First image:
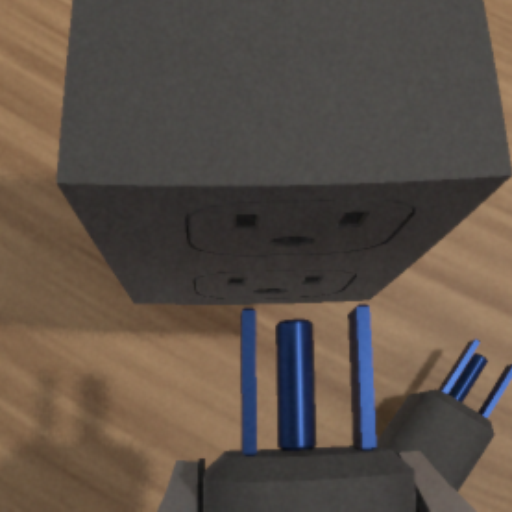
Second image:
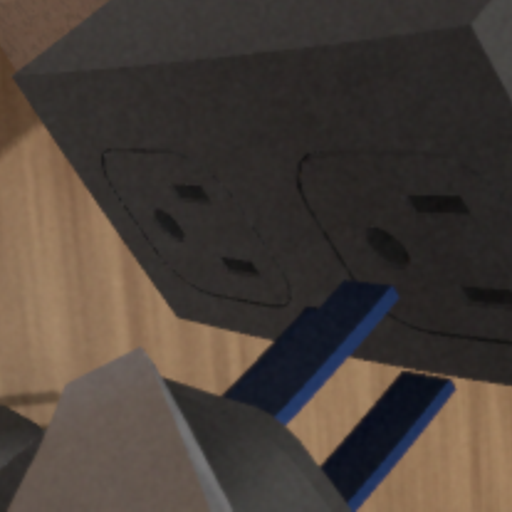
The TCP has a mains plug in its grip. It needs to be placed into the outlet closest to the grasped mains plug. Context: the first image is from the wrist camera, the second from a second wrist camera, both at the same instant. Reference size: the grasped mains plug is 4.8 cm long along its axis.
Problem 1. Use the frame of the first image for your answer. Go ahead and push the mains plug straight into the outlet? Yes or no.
Yes. It's lined up and straight, so slide it straight in.
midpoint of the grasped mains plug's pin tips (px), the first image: [298, 315]
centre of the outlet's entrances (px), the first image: [295, 231]
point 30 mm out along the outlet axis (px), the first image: [302, 471]
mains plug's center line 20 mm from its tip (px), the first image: [302, 477]
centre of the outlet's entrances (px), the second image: [425, 251]
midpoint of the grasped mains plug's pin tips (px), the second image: [365, 327]
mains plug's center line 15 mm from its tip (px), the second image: [263, 439]
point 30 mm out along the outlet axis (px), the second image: [229, 472]
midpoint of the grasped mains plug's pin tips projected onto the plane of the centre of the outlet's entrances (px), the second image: [427, 252]
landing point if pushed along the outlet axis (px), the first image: [296, 231]
